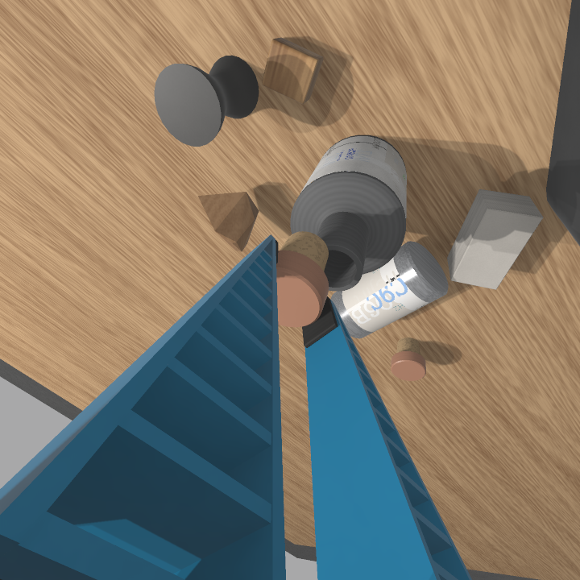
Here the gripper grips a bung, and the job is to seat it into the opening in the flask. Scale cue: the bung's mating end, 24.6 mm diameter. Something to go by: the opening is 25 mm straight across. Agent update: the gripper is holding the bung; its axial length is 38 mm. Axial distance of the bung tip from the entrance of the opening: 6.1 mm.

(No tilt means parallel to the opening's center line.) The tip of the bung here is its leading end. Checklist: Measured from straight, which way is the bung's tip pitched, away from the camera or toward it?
The tip is pitched 3° toward the camera.
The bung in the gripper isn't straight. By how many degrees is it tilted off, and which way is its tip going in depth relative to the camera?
3°, tip toward the camera
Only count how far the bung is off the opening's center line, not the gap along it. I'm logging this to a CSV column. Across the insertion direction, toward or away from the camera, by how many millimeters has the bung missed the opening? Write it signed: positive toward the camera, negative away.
10.2
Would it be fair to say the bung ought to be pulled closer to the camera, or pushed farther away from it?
pushed
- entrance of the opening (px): (333, 269)
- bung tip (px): (306, 250)
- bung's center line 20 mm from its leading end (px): (294, 275)
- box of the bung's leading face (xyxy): [285, 231, 328, 268]
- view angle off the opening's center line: 37 deg
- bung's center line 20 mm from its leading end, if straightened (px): (296, 274)
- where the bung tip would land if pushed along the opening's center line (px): (309, 244)
